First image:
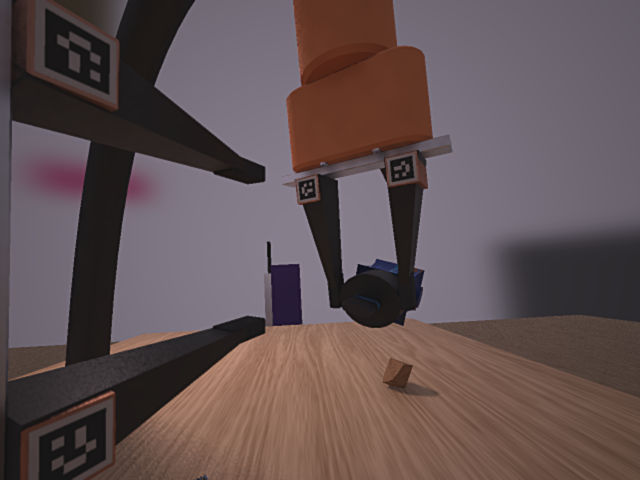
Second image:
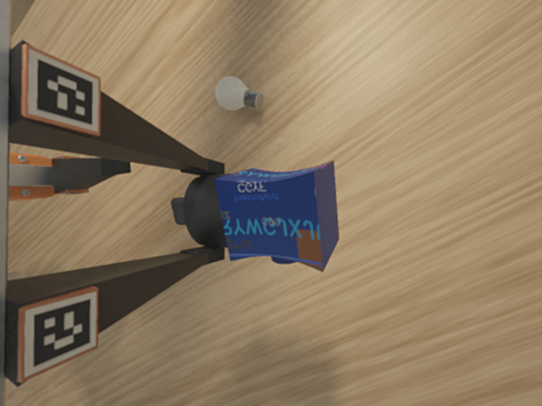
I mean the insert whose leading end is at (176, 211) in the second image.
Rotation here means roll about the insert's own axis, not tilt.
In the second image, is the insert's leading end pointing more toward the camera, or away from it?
away
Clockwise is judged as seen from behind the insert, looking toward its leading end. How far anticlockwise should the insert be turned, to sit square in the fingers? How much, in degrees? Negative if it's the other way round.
-17
